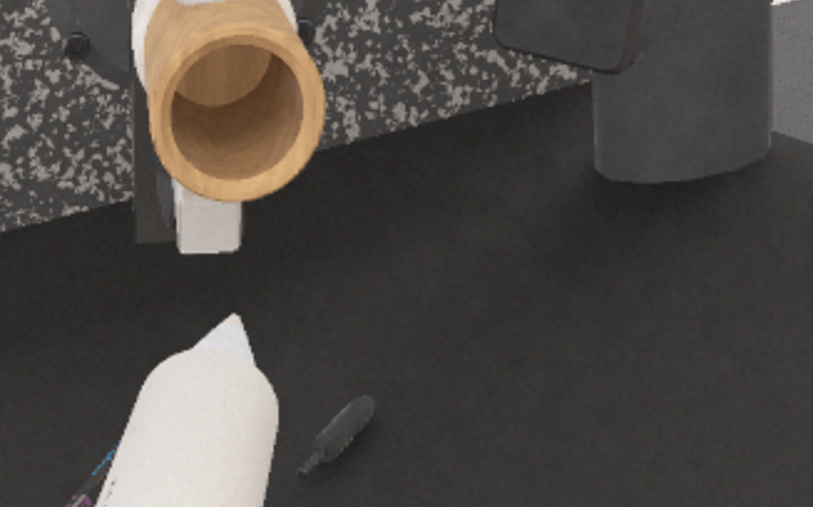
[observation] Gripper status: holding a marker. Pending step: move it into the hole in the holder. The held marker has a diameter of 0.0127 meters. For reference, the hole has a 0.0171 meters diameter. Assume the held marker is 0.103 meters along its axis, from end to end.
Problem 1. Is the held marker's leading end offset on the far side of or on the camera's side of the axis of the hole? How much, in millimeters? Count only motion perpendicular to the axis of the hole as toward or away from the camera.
8.0 mm to the far side
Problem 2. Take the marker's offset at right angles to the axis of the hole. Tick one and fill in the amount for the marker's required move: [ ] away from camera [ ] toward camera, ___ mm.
Toward camera, 8.0 mm
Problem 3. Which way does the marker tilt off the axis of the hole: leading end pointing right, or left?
right
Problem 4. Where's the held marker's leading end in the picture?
(234, 320)
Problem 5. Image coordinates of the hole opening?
(237, 116)
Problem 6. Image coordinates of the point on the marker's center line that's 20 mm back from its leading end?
(210, 402)
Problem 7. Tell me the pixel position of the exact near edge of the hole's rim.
(221, 49)
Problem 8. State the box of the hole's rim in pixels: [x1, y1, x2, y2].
[171, 46, 304, 183]
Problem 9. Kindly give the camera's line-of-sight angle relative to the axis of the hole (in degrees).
14
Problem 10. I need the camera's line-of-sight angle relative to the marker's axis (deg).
22
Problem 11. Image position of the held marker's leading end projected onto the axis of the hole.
(272, 230)
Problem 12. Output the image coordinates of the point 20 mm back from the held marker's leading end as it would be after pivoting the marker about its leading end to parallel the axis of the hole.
(250, 402)
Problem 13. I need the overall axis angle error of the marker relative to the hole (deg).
10
